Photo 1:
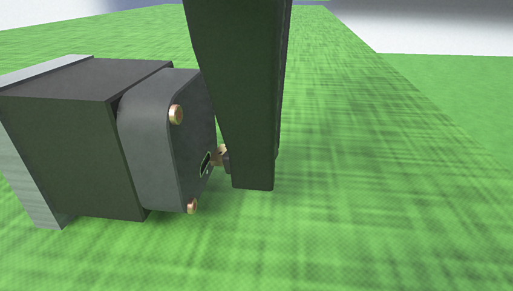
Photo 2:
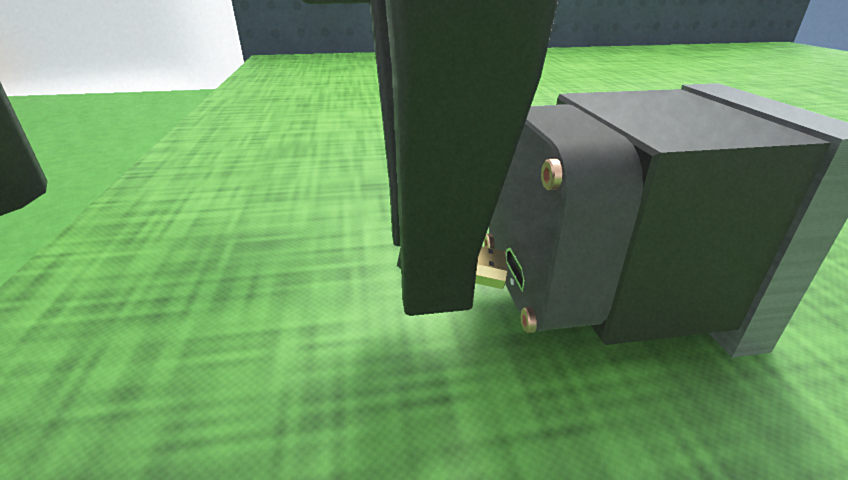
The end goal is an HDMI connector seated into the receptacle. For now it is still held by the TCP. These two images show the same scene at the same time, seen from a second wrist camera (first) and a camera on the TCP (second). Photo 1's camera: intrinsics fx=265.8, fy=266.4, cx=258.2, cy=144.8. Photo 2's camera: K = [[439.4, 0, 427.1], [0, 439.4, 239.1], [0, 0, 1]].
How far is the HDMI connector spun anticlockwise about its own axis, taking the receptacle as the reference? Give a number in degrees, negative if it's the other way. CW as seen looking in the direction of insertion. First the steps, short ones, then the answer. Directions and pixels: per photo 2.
Across its tip, its midline runs from [501, 274] to [506, 260]
Matched to the receptacle, that would run from [501, 274] to [506, 260]
So it's rolled about 0°
So: 0
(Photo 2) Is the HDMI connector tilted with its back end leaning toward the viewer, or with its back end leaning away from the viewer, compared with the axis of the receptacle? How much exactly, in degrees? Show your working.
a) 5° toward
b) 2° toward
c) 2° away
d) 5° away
If it were straight, the HDMI connector would be seen about 73° from end-on
It's seen about 78° from end-on
Its back end leans 78 - 73 = 5° away from the viewer, so its tip points toward the viewer
So: d
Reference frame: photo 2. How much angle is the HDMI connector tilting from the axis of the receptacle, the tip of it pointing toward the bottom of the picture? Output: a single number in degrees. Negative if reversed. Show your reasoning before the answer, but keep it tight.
Tip at [504, 267]
10 mm back along its center line: [468, 259]
If it were straight, that would be at [468, 270]
The difference has a component of 11.1 px toward the top of the picture
At about 3.73 px/mm, that's 11.1 / 3.73 = 3.0 mm
Its back end leans asin(3.0 / 10) = 17° that way, so its tip points toward the bottom of the picture
So: 17
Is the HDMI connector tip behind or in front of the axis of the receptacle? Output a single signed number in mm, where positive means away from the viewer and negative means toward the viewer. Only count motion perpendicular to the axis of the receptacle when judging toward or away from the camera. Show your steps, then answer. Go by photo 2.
Photo 2: tip at [504, 267], receptacle at [514, 266]
Photo 1: tip at [216, 153], receptacle at [205, 162]
Let g be the gap along the axis, d the offset away from photo 2's camera, and s the offset downward in photo 2
s ≈ 0.0 mm
In photo 2 it looks 2.8 mm out along the axis: 0.95 g + 0.31 d = 2.8
In photo 1 it looks -4.8 mm across the axis (down is positive): 0.95 d + 0.3 s = -4.8
Solving: g = 4.6 mm, d = -5.1 mm
So: -5.1
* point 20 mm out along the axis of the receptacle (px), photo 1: [247, 166]
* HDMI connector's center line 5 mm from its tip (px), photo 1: [225, 153]
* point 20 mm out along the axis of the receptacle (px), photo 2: [445, 272]
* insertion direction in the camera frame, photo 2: [0.99, -0.08, 0.13]
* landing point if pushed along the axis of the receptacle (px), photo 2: [520, 266]
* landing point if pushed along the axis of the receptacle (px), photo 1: [207, 152]
